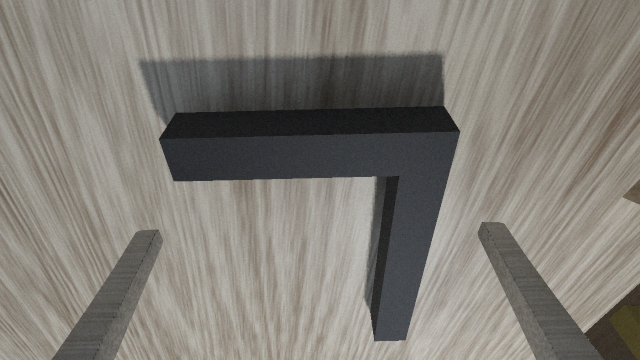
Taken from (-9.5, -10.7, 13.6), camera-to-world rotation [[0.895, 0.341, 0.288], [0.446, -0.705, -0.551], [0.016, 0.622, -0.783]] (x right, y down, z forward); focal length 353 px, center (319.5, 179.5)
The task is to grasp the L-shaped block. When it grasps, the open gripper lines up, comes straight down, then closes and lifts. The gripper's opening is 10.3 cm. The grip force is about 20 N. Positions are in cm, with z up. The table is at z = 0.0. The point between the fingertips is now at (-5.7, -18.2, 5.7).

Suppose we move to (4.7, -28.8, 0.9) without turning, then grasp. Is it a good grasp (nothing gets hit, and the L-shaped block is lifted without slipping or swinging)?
Yes

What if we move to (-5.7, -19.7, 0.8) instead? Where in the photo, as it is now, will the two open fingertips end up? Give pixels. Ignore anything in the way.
(191, 174) and (416, 169)

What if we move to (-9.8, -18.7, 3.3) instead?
(60, 157) and (354, 151)
